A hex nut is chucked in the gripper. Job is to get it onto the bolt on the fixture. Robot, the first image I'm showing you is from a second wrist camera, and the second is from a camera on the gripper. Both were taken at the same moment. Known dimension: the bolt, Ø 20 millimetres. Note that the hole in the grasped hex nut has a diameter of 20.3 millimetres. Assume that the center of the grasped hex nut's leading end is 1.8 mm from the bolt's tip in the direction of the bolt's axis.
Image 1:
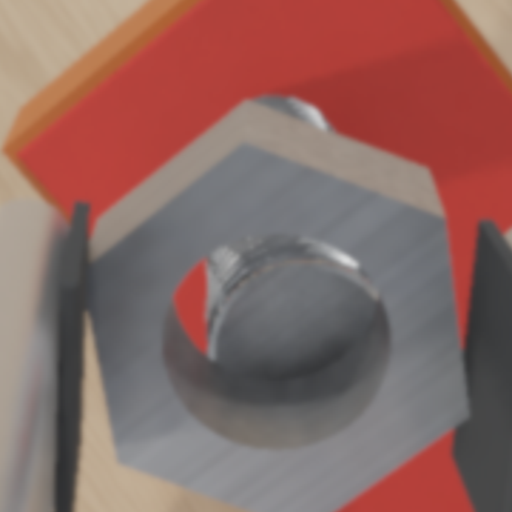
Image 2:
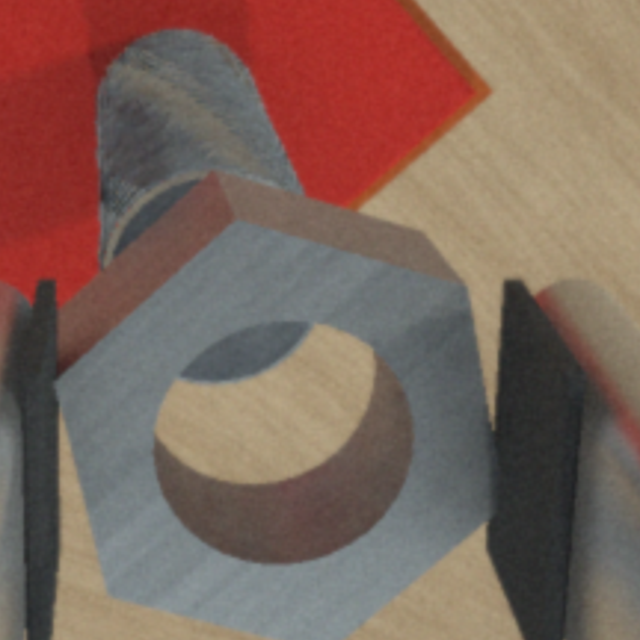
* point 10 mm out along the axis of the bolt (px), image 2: (223, 315)
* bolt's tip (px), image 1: (304, 354)
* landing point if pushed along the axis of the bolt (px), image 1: (274, 278)
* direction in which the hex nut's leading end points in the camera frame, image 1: [0.06, -0.34, 0.94]
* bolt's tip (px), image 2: (215, 281)
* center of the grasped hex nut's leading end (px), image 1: (275, 283)
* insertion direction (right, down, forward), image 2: [-0.02, -0.34, 0.94]
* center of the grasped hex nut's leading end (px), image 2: (257, 374)
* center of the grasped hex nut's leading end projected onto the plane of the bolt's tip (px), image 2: (255, 368)
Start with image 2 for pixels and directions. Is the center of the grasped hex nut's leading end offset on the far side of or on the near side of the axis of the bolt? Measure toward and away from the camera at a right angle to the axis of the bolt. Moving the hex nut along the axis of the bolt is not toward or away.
far side
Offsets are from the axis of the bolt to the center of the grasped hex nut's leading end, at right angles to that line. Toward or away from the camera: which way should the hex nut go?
Toward the camera
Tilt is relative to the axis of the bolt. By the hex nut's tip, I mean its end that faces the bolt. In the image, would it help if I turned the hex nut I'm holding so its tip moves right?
Yes
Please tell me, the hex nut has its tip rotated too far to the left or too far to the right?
Too far to the left.
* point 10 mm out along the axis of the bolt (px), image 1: (310, 392)
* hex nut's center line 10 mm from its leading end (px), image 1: (275, 318)
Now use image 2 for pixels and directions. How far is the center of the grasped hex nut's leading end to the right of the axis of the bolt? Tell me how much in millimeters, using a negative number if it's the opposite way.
2
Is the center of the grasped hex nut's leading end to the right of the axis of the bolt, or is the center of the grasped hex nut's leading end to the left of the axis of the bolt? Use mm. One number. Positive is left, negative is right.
-2
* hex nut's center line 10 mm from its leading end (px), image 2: (272, 414)
